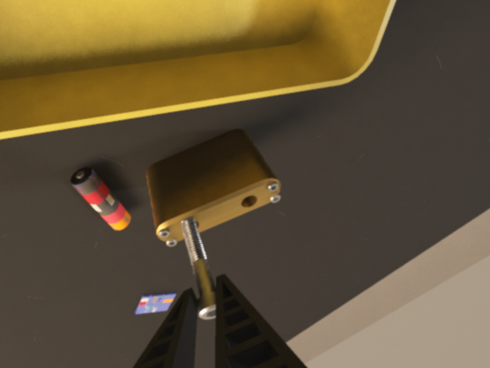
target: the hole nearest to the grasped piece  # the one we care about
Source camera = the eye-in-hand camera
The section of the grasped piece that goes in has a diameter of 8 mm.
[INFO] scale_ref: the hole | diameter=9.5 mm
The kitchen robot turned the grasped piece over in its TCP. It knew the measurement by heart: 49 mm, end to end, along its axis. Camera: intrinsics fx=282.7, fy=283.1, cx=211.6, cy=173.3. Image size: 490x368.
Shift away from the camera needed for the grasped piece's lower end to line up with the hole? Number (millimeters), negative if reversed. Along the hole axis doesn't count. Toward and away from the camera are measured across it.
4.8
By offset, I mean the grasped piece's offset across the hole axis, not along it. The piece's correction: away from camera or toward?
Away from the camera.
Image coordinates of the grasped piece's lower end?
(188, 222)
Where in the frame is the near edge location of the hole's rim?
(189, 221)
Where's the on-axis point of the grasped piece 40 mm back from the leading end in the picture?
(208, 293)
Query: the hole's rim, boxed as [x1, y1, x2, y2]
[182, 220, 199, 231]
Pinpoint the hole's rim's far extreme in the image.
(192, 231)
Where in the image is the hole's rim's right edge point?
(199, 223)
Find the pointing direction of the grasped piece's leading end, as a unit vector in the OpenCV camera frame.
[-0.28, -0.66, 0.70]
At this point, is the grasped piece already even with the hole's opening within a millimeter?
Yes
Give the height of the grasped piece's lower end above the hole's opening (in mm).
0.1 mm
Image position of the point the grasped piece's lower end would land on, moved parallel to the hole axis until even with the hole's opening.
(187, 221)
